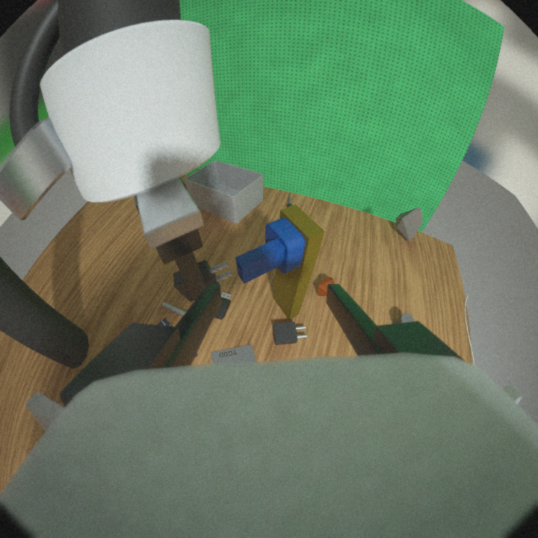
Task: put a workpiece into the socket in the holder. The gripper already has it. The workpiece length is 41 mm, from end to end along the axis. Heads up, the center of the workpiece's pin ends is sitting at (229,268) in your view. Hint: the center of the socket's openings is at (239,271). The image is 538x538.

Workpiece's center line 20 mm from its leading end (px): (205,278)
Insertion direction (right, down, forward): [0.85, -0.42, 0.33]
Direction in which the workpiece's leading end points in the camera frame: [0.93, -0.37, 0.05]
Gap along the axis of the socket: 6.8 mm
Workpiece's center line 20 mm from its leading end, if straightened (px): (205,280)
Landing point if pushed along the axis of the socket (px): (237,265)

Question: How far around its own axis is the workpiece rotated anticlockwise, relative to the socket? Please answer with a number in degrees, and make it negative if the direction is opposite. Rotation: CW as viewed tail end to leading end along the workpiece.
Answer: 3

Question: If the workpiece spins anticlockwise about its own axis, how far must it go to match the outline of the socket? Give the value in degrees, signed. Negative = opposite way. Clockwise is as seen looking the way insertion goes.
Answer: -3

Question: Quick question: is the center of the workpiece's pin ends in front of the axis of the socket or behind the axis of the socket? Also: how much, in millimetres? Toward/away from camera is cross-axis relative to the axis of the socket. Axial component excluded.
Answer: Unclear from this view: somewhere between 12.0 mm in front and 3.0 mm behind. I'd look again from closer, or from another side.

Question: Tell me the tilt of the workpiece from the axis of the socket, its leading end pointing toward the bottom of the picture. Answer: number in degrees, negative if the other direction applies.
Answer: 4

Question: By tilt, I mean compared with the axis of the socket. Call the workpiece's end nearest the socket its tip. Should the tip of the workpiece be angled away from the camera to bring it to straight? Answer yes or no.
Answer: yes

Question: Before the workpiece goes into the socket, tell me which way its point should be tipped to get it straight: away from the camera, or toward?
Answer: Away
